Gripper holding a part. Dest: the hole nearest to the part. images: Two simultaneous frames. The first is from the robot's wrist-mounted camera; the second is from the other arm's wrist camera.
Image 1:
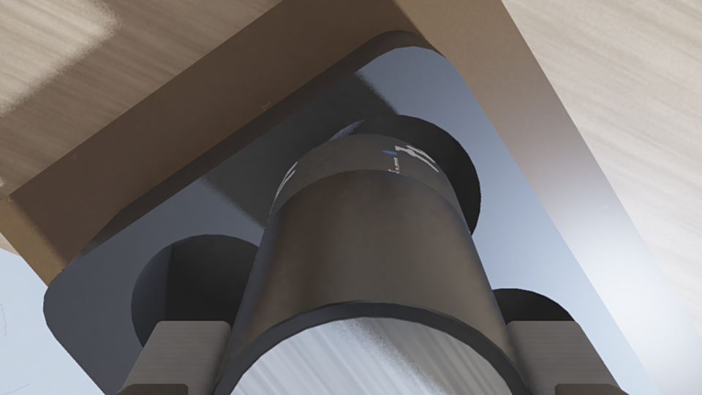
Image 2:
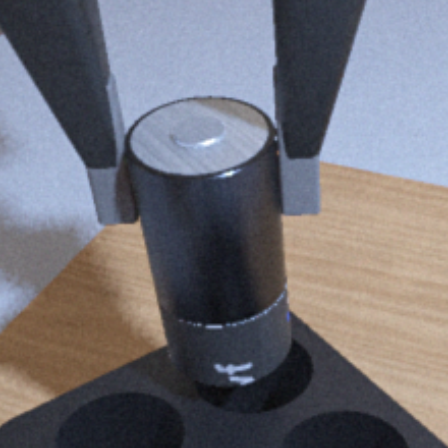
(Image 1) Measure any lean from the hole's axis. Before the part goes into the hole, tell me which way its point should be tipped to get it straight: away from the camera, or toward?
Away
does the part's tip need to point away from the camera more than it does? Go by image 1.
yes
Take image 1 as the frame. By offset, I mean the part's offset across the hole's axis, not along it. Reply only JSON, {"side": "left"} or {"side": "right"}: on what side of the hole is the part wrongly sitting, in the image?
{"side": "left"}
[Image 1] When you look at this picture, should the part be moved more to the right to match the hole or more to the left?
right
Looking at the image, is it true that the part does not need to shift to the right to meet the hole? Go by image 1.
No
